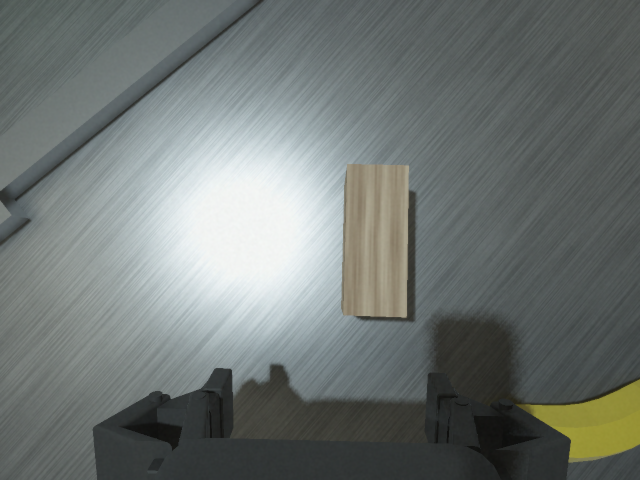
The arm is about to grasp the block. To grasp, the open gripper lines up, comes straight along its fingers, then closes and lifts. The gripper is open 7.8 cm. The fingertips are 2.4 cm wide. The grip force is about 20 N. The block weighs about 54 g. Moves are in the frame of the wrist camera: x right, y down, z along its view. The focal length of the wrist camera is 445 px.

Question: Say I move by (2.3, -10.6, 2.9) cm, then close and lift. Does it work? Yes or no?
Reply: Yes

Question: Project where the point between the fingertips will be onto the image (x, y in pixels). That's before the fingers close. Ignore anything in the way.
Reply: (376, 153)

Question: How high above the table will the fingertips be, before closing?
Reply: 4.2 cm

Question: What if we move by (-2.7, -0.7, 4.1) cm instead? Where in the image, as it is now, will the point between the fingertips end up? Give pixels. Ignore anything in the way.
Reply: (273, 357)

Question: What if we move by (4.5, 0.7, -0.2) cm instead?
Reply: (440, 419)

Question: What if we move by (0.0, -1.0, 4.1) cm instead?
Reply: (327, 351)

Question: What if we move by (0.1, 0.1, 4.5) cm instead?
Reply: (329, 370)

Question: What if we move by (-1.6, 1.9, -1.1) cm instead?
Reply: (287, 460)

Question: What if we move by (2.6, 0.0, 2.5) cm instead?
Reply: (385, 381)
